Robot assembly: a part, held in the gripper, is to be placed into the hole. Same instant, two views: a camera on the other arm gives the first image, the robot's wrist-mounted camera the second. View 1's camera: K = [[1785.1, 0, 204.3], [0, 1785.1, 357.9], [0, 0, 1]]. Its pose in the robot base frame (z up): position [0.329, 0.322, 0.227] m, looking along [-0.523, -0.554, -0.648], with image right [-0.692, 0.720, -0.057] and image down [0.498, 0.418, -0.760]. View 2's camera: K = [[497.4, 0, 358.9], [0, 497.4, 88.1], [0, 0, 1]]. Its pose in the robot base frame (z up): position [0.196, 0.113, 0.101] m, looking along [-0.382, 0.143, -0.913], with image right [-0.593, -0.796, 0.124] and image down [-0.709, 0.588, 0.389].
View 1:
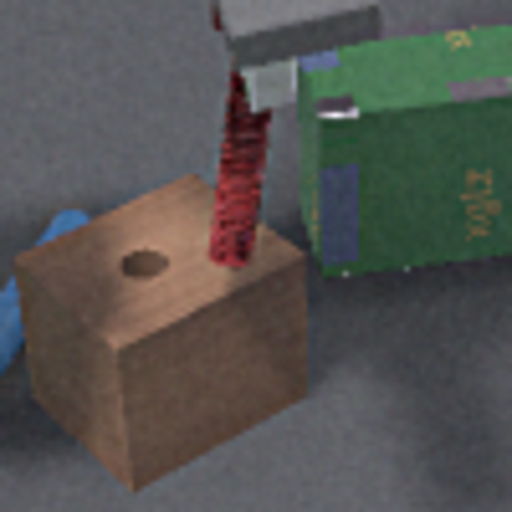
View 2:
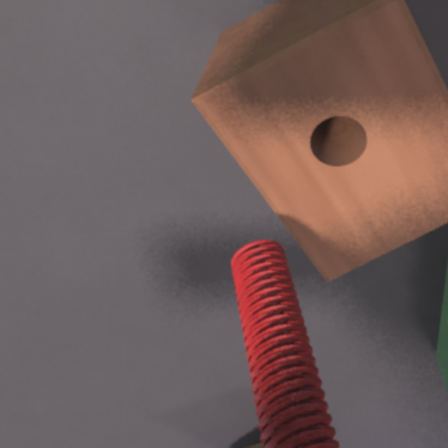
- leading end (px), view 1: x=230, y=259
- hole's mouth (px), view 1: x=143, y=264
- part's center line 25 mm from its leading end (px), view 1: x=247, y=119
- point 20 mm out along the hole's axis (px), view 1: x=134, y=171
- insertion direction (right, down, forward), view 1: [0.06, 0.76, 0.65]
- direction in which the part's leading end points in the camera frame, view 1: [-0.11, 0.90, 0.43]
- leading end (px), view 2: x=257, y=256
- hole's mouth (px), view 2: x=338, y=141
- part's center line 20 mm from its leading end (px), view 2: x=289, y=397
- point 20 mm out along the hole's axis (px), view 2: x=353, y=226
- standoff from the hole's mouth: 0.0080 m
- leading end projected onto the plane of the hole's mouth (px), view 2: x=261, y=221
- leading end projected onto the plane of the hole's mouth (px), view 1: x=232, y=296
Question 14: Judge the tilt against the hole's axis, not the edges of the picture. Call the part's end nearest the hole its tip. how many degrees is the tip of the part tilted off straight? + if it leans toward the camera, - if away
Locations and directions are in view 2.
+12°
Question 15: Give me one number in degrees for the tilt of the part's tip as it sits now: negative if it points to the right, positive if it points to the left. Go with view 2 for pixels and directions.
+13°
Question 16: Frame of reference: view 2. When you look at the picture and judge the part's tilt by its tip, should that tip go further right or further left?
The tip should go further right.
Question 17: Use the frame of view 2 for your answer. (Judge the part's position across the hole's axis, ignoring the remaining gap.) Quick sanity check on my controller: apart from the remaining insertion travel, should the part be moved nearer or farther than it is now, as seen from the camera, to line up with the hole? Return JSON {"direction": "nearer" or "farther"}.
{"direction": "nearer"}
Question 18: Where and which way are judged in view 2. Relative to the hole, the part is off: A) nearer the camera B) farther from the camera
B
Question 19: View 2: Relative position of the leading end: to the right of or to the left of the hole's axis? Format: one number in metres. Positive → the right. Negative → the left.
-0.0123
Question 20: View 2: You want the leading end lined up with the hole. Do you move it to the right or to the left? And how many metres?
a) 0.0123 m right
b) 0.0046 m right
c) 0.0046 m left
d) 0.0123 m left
a
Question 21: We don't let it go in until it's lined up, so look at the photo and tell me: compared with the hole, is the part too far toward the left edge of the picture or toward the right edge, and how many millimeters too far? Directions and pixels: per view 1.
Toward the right edge, 15.0 mm
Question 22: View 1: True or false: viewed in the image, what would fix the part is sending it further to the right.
False
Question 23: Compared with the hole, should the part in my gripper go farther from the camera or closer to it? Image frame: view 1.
It should go farther from the camera.
